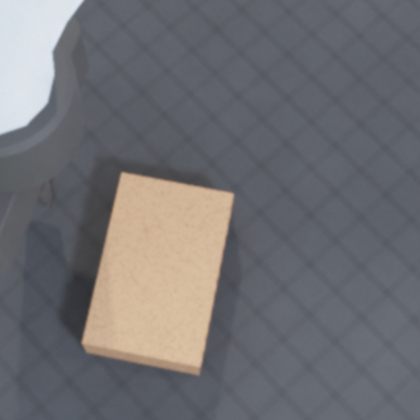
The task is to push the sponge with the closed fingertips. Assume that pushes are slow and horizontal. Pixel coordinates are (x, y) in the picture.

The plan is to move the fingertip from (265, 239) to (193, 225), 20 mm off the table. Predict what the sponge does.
It slides, and turns counterclockwise by about 20° (seen from above).
